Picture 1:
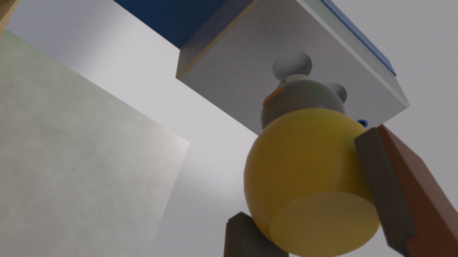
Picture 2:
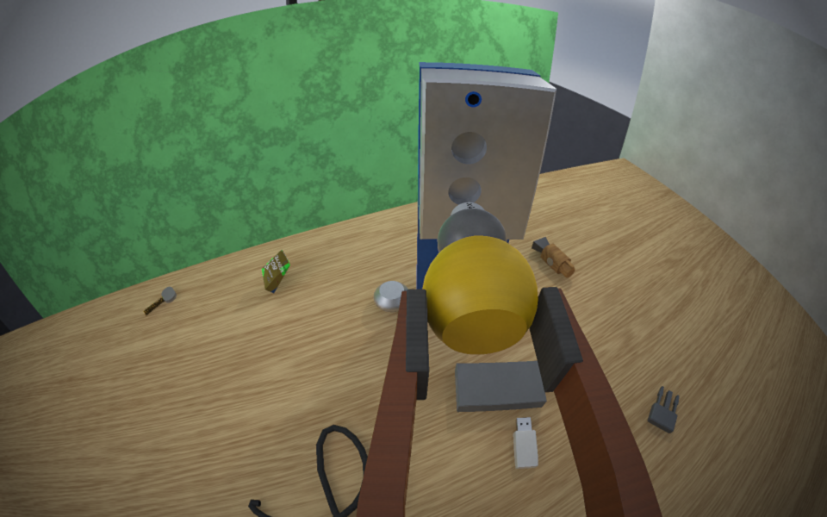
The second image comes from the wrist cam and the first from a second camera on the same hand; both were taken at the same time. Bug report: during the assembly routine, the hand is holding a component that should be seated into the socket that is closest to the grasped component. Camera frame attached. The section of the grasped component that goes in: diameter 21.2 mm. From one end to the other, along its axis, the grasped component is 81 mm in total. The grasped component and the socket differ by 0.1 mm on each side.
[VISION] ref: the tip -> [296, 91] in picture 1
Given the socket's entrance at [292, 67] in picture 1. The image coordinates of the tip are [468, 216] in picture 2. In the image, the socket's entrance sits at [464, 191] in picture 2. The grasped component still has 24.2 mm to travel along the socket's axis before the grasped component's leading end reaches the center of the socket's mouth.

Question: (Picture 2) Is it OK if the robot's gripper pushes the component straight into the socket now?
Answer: Not yet. Tilt the component's tail end 2° right, pivoting on its tip. Shift the component 1.5 mm right and 1.5 mm toward the camera. Then guide it straight in.
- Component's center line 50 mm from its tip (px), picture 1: [311, 163]
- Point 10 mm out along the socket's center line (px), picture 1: [294, 78]
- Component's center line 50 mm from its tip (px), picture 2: [477, 280]
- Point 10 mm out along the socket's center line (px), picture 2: [466, 200]
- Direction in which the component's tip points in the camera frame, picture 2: [0.03, -0.70, 0.71]
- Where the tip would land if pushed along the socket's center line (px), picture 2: [463, 194]
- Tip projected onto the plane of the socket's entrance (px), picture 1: [291, 64]
